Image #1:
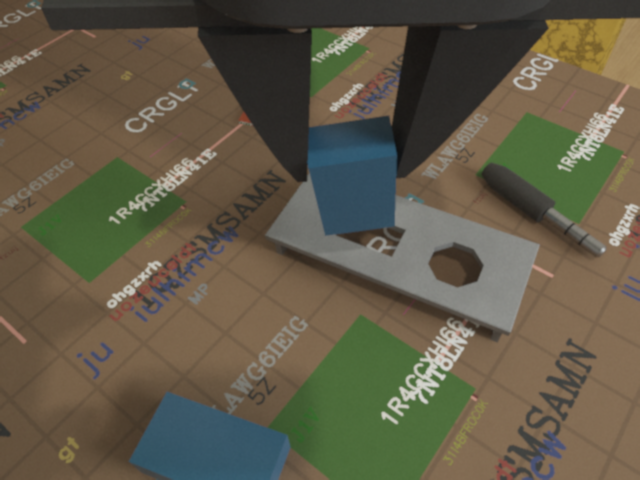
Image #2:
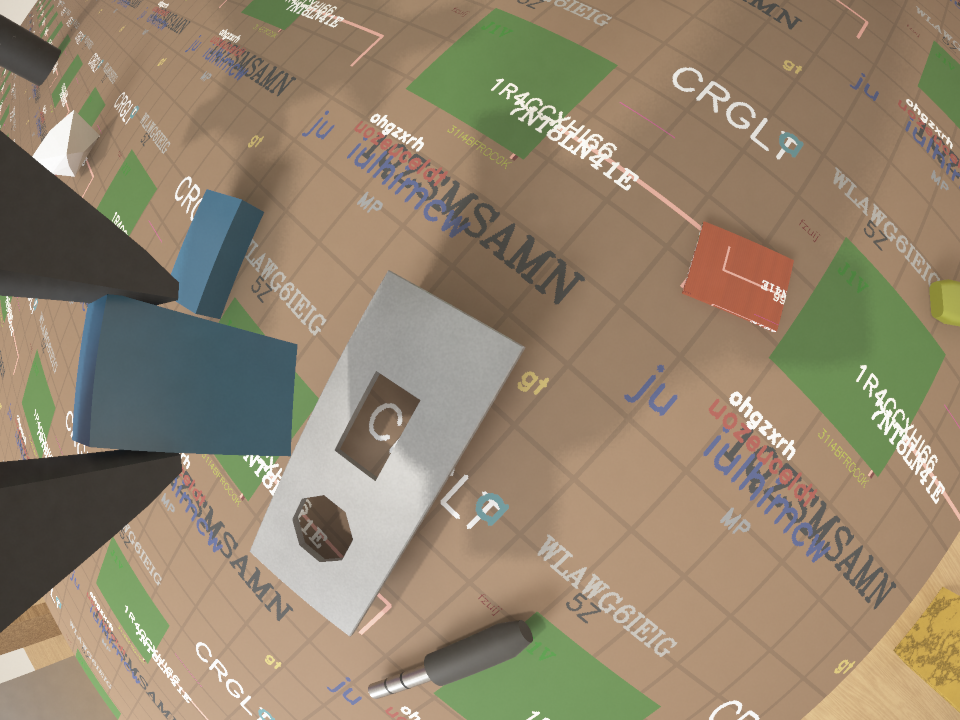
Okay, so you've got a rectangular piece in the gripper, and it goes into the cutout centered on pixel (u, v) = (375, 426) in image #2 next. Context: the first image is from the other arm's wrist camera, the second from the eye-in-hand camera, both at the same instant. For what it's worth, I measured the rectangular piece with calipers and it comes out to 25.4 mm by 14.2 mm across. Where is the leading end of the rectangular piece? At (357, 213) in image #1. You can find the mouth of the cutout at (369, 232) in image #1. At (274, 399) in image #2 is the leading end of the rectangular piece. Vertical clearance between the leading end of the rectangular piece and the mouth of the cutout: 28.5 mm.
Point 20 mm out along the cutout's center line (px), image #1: (371, 201)
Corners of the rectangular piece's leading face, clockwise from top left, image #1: (321, 201), (388, 192), (394, 226), (325, 235)
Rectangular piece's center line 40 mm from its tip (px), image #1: (350, 153)
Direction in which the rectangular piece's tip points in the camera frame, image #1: [0.11, 0.41, 0.91]
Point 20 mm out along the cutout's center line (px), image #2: (338, 431)
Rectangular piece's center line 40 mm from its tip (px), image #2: (116, 375)
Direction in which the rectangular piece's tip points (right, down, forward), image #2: [0.41, 0.16, 0.90]
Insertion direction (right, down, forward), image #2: [0.21, 0.07, 0.98]
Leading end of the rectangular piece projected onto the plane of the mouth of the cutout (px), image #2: (335, 399)
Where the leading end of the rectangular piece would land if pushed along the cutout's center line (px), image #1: (355, 258)

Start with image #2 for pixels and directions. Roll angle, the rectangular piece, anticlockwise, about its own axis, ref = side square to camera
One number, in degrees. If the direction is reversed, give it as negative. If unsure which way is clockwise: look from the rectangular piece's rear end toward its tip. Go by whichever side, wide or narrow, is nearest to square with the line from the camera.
5

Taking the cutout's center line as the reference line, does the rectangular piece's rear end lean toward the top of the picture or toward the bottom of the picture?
Up

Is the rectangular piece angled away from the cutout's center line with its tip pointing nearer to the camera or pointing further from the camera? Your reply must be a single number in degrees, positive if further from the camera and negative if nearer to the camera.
-12

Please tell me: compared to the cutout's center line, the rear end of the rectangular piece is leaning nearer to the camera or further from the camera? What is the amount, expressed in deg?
Further, 12°

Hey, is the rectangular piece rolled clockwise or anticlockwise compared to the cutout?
Anticlockwise

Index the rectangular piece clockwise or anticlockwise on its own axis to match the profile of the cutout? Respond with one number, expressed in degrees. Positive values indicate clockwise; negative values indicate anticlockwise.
32

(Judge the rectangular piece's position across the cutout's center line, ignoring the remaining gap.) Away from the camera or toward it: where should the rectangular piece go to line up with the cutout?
Toward it

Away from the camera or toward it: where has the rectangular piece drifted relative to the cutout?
Away from it
